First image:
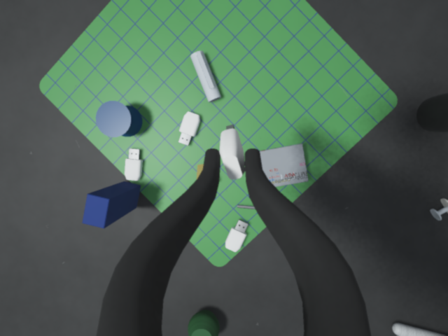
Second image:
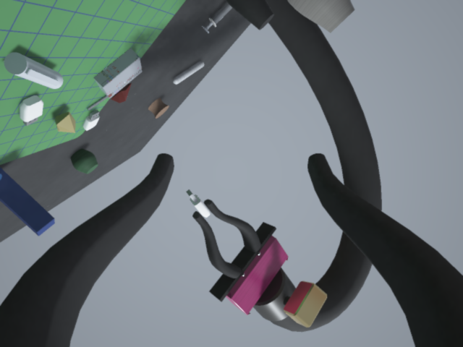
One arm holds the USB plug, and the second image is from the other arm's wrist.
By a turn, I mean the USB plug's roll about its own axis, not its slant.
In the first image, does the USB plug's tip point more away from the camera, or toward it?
Away
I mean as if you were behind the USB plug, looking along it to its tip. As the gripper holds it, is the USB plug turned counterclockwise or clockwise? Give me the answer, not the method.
Counterclockwise
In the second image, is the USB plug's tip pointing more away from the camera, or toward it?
Toward
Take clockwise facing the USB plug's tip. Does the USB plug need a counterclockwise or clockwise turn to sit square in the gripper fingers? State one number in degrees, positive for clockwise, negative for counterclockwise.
-16
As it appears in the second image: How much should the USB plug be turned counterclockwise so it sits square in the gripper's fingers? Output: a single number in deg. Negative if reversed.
16
